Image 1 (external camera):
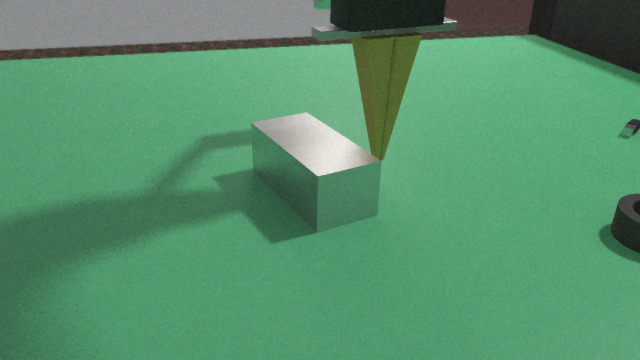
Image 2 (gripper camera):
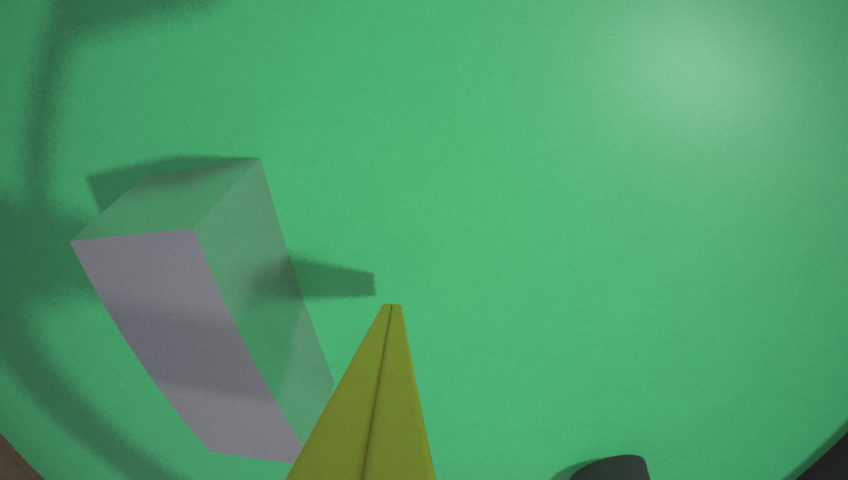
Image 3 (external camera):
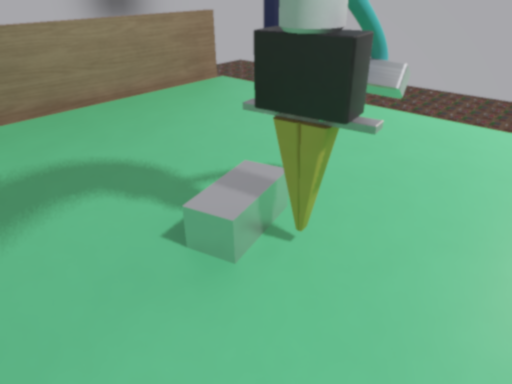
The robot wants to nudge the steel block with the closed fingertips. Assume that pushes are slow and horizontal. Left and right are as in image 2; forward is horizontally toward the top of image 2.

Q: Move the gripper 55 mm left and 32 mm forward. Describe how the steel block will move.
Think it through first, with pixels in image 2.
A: The push goes from (393, 313) to (203, 217).
In image 2, it goes mostly left.
The center of mass is at (222, 330). Projected to the push's height, it's at (230, 316).
The push's line passes above the center of mass.
Pushing left, above the center of mass, turns it counterclockwise.
Answer: It slides, and turns counterclockwise by about 25° (seen from above).

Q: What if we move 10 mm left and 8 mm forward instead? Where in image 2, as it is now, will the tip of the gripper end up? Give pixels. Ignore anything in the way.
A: (359, 290)
